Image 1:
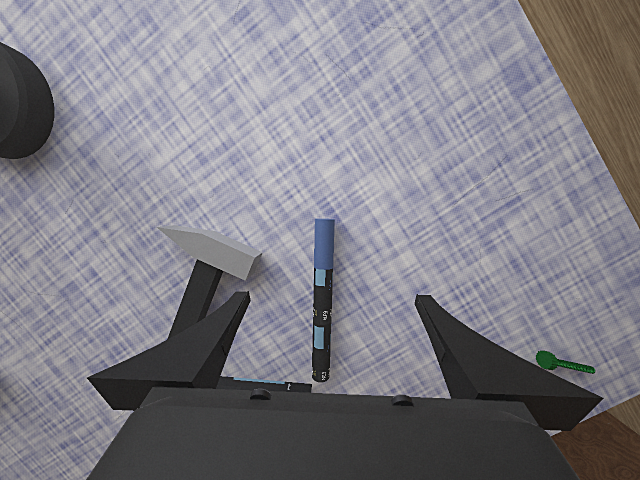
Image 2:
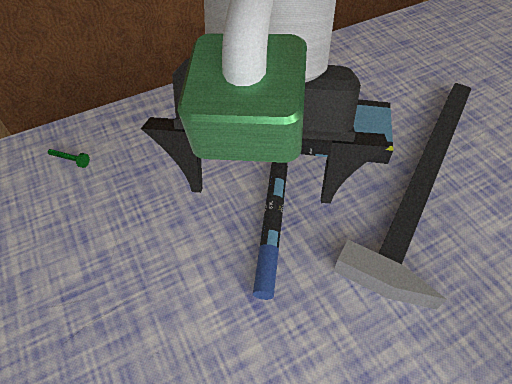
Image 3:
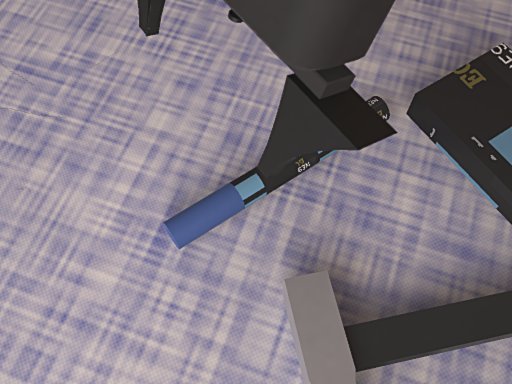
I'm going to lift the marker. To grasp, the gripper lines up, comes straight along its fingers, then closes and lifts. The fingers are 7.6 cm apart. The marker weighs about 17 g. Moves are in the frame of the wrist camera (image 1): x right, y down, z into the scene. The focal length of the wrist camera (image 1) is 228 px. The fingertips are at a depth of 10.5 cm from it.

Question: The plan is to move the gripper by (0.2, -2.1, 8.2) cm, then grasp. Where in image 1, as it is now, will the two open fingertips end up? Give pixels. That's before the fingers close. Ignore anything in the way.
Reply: (282, 246) and (374, 247)

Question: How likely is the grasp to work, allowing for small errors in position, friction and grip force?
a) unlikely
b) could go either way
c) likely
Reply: c

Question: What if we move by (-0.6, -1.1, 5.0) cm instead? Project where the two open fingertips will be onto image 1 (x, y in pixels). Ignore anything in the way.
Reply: (262, 261) and (374, 262)

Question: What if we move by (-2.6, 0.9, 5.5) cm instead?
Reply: (236, 288) and (344, 290)

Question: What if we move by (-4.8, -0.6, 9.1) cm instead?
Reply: (226, 263) and (314, 264)

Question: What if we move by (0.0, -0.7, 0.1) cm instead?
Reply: (250, 280) and (414, 282)

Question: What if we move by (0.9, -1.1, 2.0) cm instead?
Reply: (276, 266) and (415, 268)

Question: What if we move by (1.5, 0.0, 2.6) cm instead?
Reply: (288, 284) and (422, 287)

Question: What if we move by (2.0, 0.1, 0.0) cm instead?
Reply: (292, 297) and (459, 300)

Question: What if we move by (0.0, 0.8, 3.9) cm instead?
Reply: (268, 293) and (389, 296)
